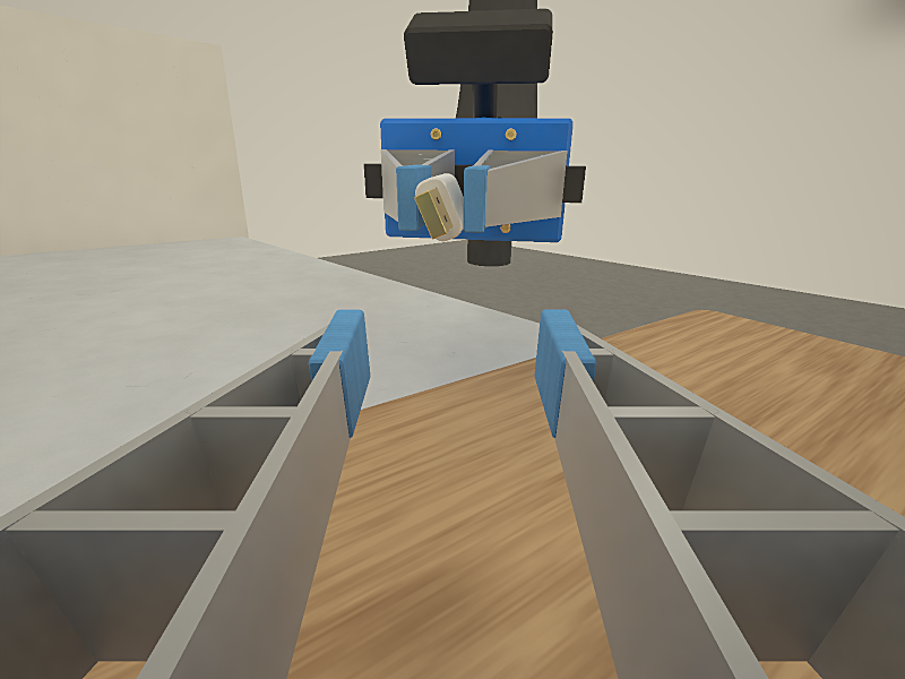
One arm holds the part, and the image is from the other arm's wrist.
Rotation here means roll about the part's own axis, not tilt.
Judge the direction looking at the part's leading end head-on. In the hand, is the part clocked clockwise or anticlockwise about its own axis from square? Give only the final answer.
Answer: anticlockwise
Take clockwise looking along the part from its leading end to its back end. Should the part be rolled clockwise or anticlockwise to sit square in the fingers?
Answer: clockwise
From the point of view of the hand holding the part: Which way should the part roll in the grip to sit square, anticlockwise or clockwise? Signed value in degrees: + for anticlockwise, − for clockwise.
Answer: 24
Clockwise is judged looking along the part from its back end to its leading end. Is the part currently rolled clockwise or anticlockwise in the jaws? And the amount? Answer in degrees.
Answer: clockwise, 24 deg
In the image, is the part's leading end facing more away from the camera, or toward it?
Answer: toward
